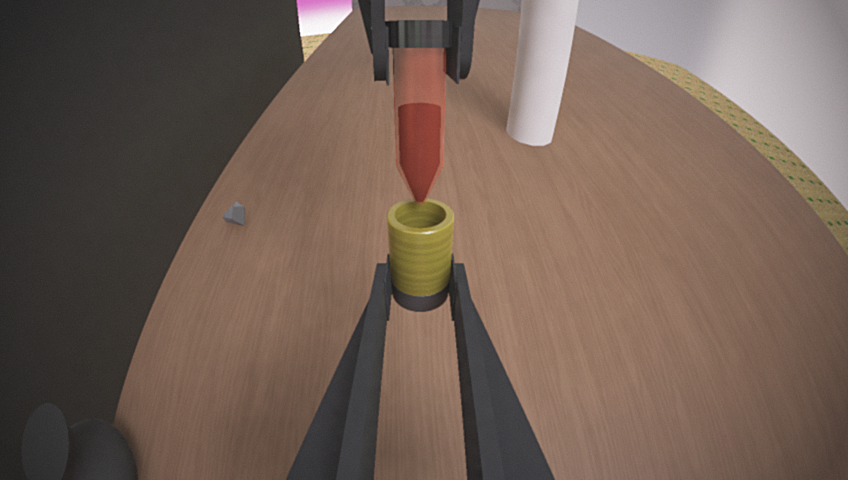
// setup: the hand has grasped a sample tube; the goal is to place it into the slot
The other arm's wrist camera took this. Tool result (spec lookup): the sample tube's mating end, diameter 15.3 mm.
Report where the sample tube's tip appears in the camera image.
(419, 201)
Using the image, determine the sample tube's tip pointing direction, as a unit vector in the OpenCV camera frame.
[0.00, 0.82, 0.58]
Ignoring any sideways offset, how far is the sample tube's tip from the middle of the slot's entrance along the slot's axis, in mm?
2 mm
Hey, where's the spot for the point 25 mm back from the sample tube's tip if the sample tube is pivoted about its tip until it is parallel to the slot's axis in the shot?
(419, 131)
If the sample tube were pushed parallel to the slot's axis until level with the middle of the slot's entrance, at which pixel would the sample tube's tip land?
(419, 206)
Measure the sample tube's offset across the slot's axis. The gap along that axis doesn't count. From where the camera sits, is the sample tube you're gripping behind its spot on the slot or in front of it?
Behind
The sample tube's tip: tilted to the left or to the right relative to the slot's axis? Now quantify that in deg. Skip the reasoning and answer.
0°
